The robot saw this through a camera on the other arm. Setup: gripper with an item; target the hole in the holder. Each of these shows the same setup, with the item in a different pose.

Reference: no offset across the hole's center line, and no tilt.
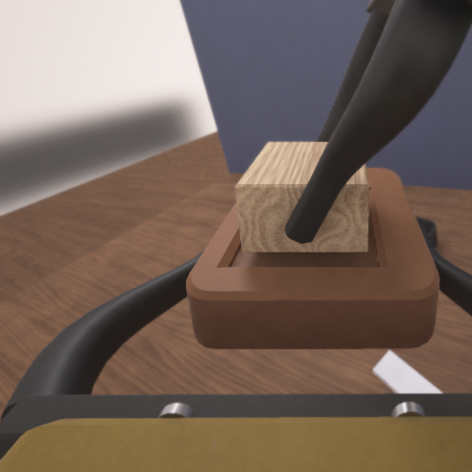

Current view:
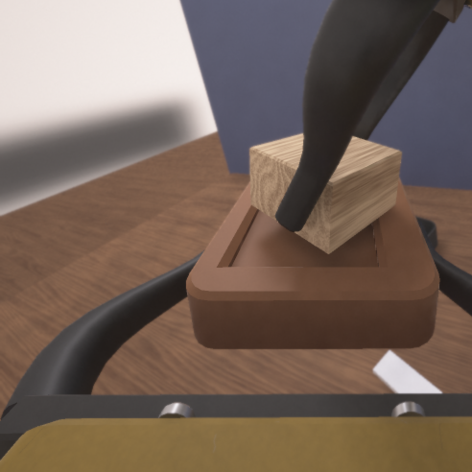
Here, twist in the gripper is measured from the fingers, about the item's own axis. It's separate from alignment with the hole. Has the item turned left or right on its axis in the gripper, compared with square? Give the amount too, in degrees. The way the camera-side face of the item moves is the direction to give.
20.2 degrees left
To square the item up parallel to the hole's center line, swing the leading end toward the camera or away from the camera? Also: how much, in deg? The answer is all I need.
0.5 degrees toward
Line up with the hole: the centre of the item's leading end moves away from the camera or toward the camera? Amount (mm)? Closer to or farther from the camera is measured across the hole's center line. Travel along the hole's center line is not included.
3 mm toward
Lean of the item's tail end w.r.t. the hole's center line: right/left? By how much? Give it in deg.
3.5 degrees right
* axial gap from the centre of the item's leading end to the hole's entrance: 3 mm

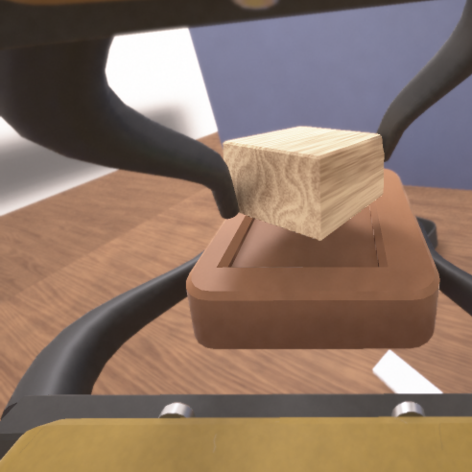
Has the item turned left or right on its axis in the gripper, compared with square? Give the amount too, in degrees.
31.8 degrees right
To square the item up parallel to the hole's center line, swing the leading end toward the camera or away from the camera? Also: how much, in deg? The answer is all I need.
7.4 degrees away
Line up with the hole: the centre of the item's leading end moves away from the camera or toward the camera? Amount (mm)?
3 mm away
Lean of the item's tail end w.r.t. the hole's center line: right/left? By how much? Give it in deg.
0.6 degrees right
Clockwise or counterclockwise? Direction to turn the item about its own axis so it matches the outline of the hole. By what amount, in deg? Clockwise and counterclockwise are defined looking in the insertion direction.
32.4 degrees counterclockwise
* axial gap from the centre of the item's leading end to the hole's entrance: 8 mm

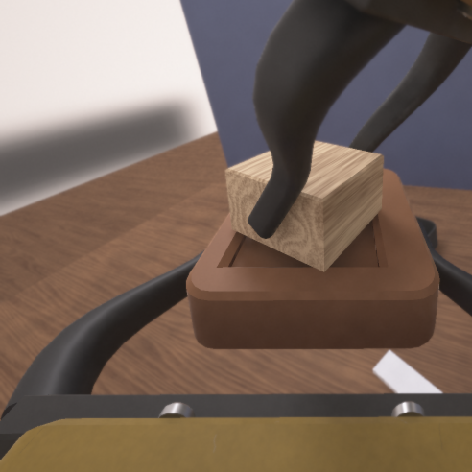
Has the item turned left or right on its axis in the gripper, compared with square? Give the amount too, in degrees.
0.2 degrees left
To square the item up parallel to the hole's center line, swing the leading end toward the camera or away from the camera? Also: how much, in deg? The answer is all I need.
0.0 degrees
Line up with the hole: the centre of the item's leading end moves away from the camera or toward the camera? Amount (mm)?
1 mm away
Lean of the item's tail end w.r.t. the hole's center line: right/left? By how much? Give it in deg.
0.0 degrees
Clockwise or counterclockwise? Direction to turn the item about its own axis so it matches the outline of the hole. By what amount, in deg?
31.3 degrees counterclockwise
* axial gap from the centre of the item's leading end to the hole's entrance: 0 mm

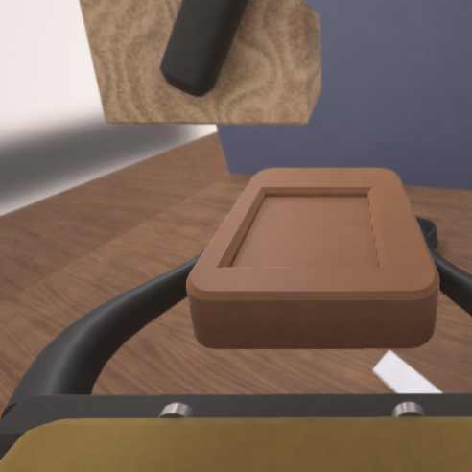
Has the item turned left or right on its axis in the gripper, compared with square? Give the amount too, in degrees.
0.0 degrees
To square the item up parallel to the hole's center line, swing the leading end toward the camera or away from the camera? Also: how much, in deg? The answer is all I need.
0.0 degrees
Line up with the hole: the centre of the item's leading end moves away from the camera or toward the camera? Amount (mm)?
17 mm away
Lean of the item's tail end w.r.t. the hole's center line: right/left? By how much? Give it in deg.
0.2 degrees right
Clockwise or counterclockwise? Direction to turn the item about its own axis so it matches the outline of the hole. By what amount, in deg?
0.0 degrees
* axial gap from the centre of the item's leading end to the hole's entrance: 42 mm
